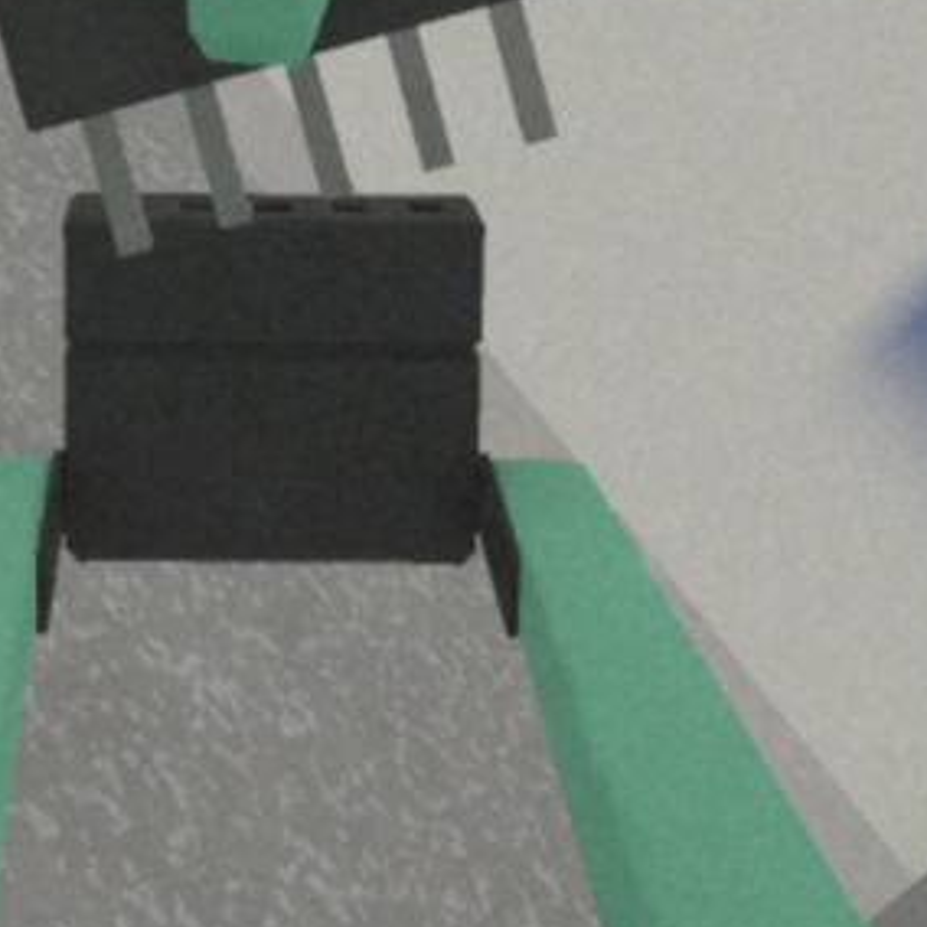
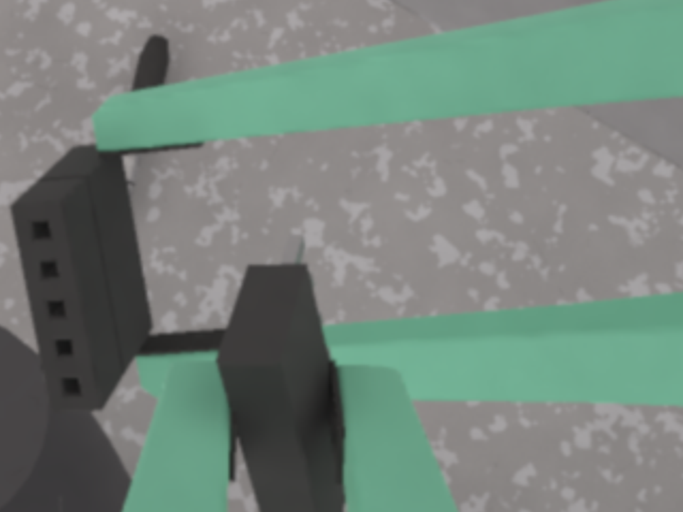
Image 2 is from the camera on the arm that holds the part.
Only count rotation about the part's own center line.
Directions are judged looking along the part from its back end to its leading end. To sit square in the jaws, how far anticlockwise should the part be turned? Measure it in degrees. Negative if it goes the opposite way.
-14
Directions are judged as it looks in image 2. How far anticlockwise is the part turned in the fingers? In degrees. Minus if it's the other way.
+14
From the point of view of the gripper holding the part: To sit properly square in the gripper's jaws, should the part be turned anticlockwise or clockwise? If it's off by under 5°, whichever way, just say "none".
Clockwise
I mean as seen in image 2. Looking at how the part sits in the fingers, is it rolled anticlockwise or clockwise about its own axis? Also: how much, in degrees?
Anticlockwise, 14°
